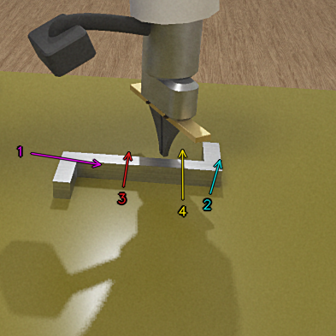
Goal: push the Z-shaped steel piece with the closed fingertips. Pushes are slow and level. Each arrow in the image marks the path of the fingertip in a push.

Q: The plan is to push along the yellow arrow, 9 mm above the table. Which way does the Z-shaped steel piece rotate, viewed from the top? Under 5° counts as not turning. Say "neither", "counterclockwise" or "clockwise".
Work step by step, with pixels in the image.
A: The push goes from (182, 199) to (182, 150).
In the image, it goes mostly up.
The center of mass is at (140, 169).
The push's line passes right of the center of mass.
Pushing up, right of the center of mass, turns it counterclockwise.
Answer: counterclockwise
